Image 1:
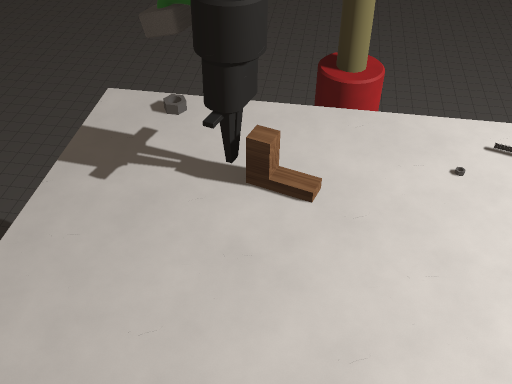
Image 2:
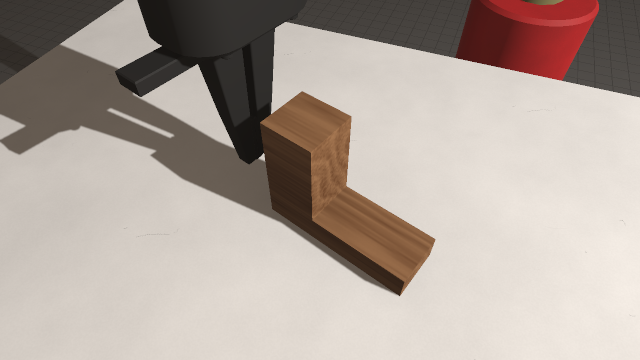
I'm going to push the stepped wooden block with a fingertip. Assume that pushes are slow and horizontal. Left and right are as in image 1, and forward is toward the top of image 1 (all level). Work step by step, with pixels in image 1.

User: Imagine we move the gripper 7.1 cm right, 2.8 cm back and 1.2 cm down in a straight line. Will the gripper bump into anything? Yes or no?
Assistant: Path of the gripper's tip: (232, 159) to (299, 185)
Height above the table: 1.4 cm to 0.2 cm
After 1.8 cm, a finger hits the stepped wooden block at (250, 131).
Answer: Yes
